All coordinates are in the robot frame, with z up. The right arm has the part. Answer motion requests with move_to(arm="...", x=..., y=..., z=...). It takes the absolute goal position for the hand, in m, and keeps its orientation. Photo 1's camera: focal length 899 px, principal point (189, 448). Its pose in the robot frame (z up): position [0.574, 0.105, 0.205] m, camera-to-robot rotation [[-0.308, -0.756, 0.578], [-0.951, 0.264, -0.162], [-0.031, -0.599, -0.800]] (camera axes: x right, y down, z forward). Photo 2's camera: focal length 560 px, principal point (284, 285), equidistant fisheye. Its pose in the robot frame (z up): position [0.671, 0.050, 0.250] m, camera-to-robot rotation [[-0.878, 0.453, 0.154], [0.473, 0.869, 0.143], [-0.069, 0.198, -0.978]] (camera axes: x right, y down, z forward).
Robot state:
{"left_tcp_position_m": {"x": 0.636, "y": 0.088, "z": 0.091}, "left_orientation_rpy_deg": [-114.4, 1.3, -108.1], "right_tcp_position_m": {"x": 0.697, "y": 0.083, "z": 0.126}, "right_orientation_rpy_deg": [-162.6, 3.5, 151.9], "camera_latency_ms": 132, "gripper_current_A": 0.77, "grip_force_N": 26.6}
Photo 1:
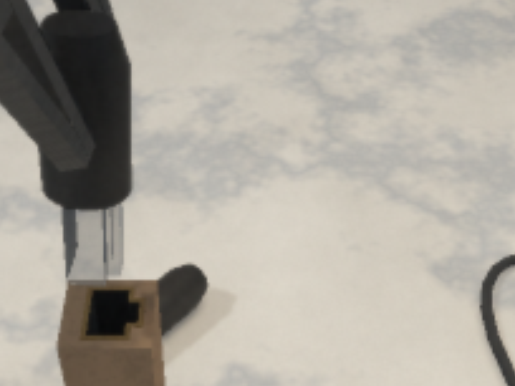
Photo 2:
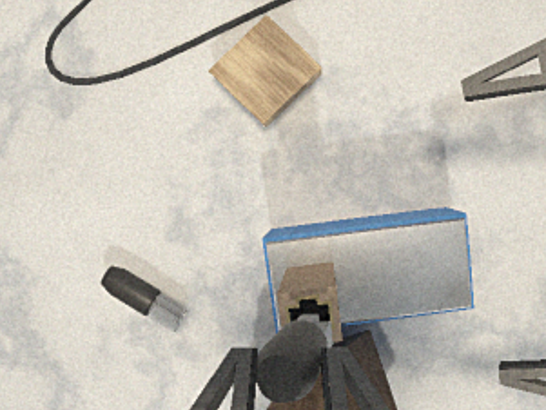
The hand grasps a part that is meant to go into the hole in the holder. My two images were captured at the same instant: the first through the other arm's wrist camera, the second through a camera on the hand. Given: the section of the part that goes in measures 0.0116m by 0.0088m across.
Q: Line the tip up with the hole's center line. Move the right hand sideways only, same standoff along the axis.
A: move_to(arm="right", x=0.697, y=0.081, z=0.126)
